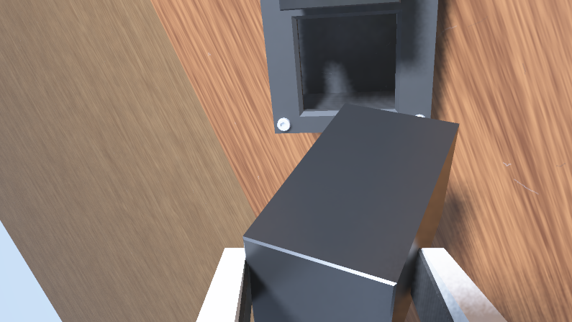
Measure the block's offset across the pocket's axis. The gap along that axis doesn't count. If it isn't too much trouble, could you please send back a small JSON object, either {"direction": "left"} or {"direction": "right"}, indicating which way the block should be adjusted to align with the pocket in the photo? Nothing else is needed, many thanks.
{"direction": "left"}
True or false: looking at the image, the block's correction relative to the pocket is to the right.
False
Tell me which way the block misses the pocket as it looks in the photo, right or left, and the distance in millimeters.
Right, 22.4 millimeters
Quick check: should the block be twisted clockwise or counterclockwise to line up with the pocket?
counterclockwise
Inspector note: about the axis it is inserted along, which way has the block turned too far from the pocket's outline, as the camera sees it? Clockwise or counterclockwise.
clockwise
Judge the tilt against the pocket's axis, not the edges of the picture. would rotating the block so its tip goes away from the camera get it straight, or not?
yes
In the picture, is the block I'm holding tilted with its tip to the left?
No
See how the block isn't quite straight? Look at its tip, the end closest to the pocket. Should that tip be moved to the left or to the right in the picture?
Left
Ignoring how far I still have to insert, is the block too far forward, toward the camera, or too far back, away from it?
It's too far back.
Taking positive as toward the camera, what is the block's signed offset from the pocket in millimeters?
-23.7 mm
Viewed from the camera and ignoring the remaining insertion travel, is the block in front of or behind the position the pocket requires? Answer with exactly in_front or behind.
behind
